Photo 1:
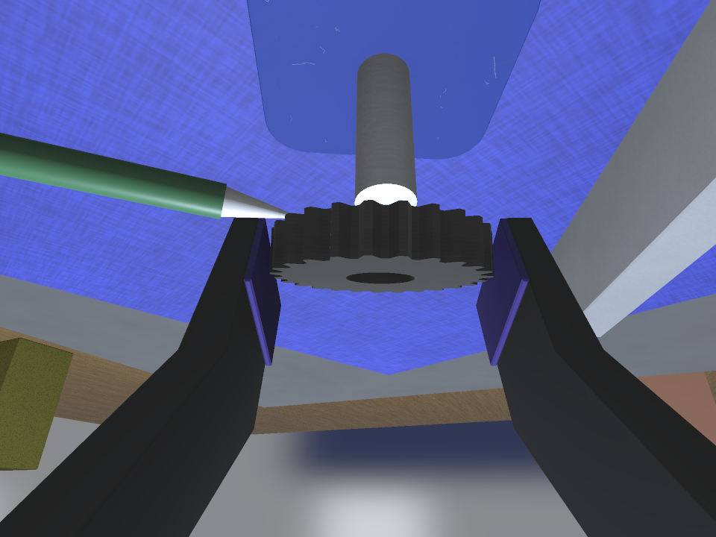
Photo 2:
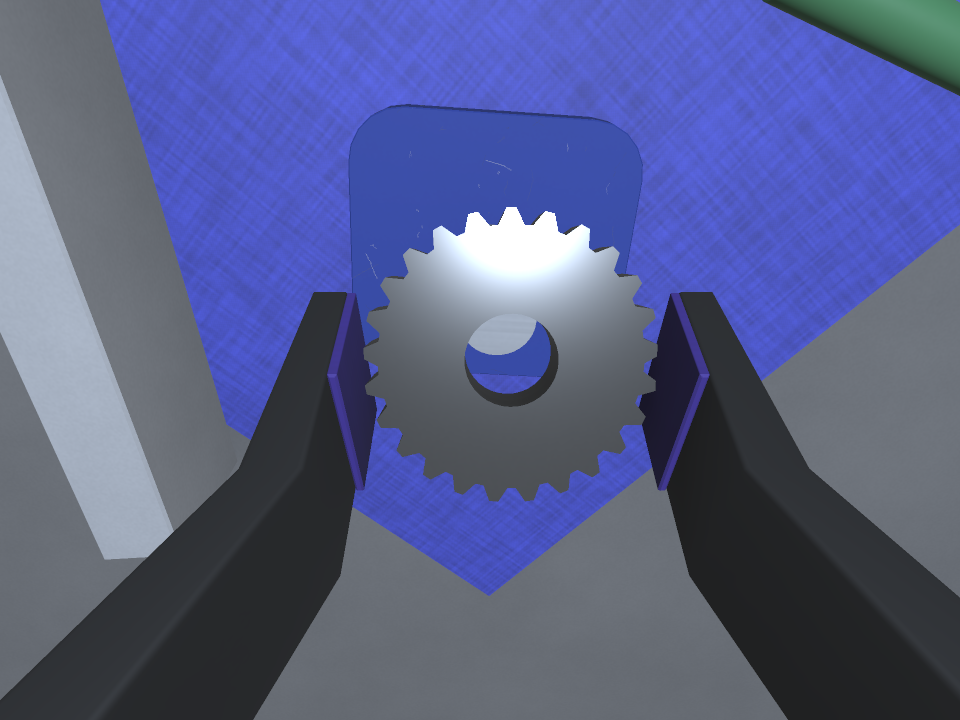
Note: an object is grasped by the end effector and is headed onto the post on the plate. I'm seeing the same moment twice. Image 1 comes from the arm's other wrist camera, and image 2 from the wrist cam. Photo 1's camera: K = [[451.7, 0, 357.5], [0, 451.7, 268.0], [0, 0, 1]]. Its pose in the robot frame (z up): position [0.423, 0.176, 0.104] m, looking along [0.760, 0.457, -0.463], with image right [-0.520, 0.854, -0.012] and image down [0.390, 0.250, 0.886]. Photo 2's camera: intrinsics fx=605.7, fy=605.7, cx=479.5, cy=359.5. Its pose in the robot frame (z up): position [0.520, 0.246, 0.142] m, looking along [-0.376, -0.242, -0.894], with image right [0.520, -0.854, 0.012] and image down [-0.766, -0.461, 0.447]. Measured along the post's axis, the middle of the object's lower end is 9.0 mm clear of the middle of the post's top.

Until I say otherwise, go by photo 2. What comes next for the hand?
Tilt the object's back end 2.3° left and 16.9° farther from the camera, pivoting on its leading end. Shift the object 1 mm left and 2 mm closer to the camera. Then guide it straight on.
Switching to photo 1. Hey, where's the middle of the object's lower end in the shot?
x=380, y=235
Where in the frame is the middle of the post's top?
x=385, y=203
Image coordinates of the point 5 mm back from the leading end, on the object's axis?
x=380, y=259
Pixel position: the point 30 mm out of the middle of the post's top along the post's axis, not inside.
x=388, y=338
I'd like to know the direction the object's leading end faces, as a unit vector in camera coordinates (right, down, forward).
[0.02, -0.98, 0.18]
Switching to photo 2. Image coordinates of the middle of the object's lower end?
x=507, y=351
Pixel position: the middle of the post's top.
x=497, y=320
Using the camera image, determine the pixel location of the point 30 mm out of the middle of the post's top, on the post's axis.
x=506, y=412
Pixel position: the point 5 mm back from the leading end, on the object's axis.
x=509, y=356
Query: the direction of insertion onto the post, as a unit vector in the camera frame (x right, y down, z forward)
[-0.01, -0.45, 0.89]
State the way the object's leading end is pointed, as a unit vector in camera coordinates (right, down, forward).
[-0.02, -0.17, 0.99]
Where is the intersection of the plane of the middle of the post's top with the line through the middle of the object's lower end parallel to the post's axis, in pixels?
x=505, y=328
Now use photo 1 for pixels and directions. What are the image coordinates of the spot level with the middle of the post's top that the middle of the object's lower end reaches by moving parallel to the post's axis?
x=380, y=198
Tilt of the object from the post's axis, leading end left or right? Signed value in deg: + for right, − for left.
1.3
